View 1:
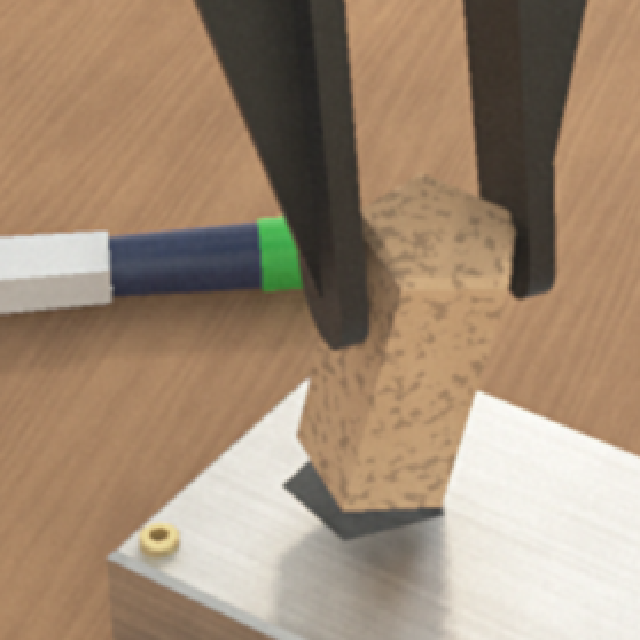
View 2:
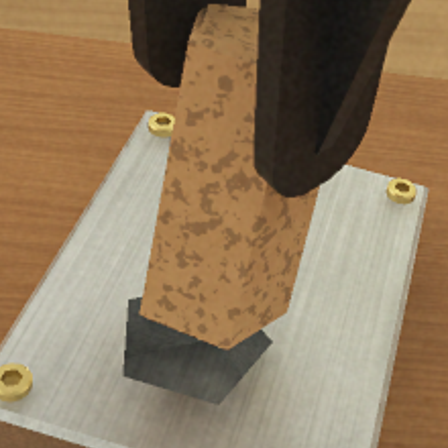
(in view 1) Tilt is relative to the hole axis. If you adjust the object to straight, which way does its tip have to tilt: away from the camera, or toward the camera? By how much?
Toward the camera, 8 degrees

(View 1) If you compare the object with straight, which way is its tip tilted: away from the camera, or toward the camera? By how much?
Away from the camera, 8 degrees

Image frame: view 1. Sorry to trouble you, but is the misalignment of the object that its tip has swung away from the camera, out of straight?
Yes

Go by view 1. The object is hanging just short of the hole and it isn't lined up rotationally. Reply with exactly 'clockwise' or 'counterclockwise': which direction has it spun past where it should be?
clockwise

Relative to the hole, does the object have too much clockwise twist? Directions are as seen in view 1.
Yes.

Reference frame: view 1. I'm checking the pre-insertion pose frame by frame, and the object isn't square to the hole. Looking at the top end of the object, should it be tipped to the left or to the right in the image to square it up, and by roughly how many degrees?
To the left, about 11°

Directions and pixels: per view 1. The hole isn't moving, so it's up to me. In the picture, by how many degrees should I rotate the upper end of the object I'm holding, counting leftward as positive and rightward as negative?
11°

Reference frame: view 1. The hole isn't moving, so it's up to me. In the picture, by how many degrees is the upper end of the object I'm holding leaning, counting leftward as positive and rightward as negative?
-11°

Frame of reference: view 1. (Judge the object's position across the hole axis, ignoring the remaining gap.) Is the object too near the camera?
Yes

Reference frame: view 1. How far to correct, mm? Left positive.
1.2 mm

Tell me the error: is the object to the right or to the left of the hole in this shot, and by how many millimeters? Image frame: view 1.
To the right, 1.2 millimeters

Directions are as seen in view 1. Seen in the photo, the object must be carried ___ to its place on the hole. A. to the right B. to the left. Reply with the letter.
B
